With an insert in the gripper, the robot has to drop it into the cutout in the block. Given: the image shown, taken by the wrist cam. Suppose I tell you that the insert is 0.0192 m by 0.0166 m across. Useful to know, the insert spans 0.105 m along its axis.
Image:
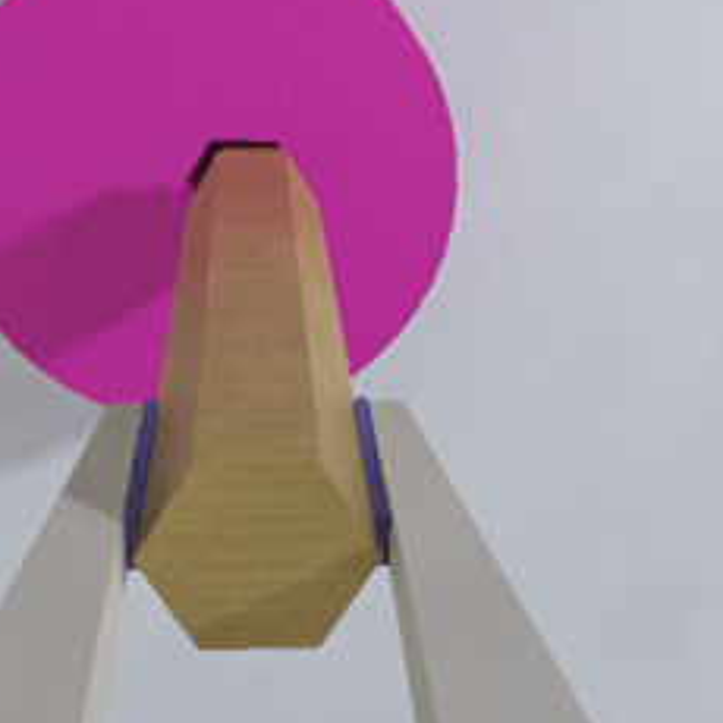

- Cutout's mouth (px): (242, 196)
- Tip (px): (253, 204)
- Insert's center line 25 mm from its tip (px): (253, 254)
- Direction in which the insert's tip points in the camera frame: [0.01, -0.20, 0.98]
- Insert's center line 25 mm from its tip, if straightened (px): (246, 252)
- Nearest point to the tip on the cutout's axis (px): (238, 223)
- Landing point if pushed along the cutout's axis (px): (256, 179)
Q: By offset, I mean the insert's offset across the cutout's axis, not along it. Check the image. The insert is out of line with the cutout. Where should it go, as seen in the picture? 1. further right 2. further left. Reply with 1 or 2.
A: 2
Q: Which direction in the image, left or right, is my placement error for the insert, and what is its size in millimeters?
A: Right, 2.1 mm
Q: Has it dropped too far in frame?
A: No
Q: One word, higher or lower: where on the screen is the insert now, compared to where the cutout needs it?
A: higher
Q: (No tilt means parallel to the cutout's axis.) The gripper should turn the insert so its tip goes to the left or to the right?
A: So the tip goes to the right.
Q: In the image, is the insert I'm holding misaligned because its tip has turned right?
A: No
